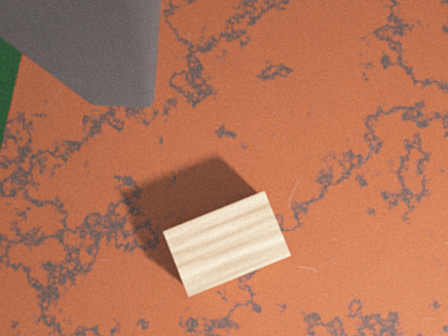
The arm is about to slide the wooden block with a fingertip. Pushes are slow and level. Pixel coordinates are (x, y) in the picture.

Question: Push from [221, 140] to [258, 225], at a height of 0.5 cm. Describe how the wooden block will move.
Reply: It slides, and turns clockwise by about 30° (seen from above).

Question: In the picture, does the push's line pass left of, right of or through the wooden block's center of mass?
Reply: Right of it

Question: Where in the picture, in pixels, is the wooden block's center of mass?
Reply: [227, 243]

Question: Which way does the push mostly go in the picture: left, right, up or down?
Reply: down
